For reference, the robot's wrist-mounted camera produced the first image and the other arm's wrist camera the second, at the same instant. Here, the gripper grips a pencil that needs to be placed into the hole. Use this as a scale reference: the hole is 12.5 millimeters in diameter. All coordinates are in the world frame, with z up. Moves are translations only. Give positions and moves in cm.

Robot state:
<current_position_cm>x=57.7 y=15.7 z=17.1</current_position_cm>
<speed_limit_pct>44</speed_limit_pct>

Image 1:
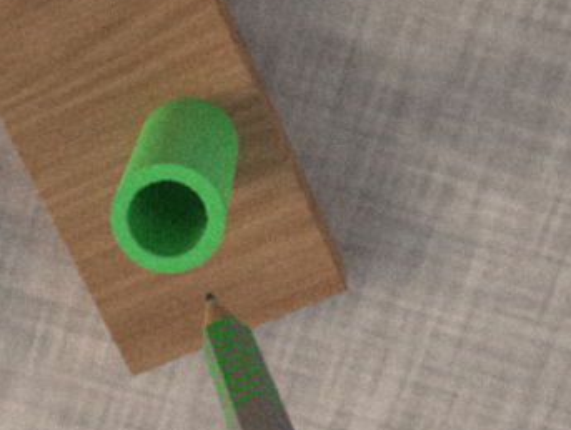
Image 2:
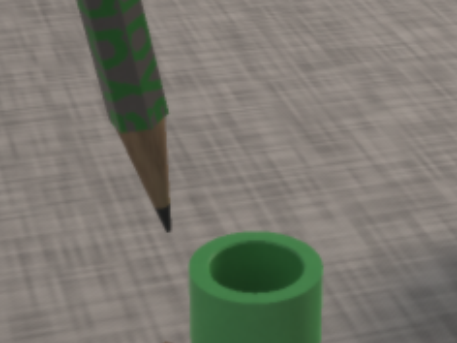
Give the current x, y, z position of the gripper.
x=57.7 y=15.7 z=17.1

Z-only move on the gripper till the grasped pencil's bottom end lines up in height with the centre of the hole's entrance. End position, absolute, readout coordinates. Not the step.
x=57.7 y=15.7 z=16.9
